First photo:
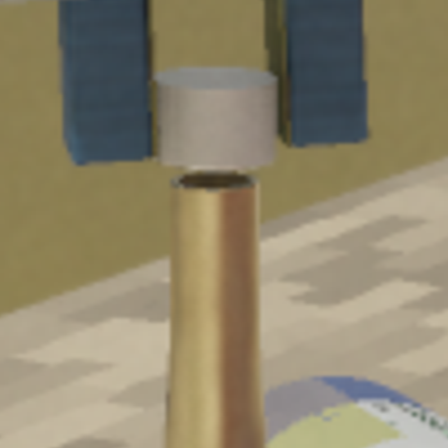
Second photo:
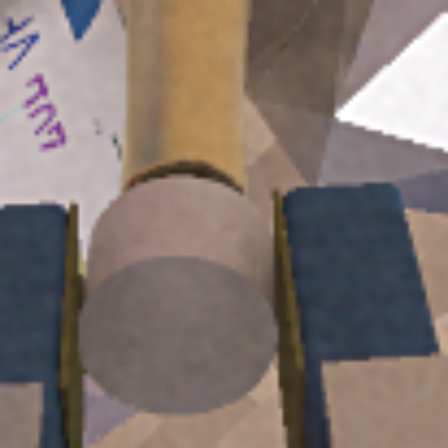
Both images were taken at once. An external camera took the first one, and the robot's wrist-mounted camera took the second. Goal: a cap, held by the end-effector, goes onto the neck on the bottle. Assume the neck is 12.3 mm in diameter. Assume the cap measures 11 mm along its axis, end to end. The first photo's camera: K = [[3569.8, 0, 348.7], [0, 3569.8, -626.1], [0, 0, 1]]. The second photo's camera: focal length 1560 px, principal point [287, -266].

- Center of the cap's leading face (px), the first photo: [213, 157]
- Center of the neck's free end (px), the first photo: [214, 180]
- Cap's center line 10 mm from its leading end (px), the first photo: [214, 85]
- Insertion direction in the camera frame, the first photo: [0.00, 1.00, -0.01]
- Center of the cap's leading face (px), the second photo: [181, 252]
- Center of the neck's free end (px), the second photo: [183, 214]
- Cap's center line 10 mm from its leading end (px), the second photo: [177, 329]
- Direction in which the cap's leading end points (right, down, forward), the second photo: [-0.03, -0.36, 0.93]
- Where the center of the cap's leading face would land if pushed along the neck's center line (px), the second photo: [182, 234]
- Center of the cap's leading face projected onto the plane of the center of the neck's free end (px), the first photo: [213, 176]

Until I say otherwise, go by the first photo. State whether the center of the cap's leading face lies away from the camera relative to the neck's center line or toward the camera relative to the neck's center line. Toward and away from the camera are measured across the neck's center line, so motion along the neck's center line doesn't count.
Away

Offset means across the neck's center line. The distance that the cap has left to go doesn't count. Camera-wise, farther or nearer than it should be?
Farther

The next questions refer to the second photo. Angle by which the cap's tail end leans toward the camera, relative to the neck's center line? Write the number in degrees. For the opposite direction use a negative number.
-0.1
